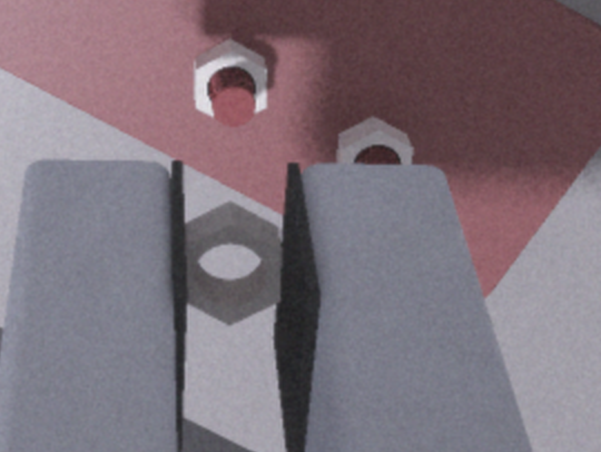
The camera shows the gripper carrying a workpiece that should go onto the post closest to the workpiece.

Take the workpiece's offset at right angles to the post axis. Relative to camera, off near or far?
Near
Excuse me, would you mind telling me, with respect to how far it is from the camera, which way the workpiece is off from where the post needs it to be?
Too near the camera
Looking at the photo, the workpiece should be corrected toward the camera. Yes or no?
No
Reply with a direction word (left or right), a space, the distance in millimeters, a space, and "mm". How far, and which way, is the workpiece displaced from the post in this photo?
left 2.8 mm
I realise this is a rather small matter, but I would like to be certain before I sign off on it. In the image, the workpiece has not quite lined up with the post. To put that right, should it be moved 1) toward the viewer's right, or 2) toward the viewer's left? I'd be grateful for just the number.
1
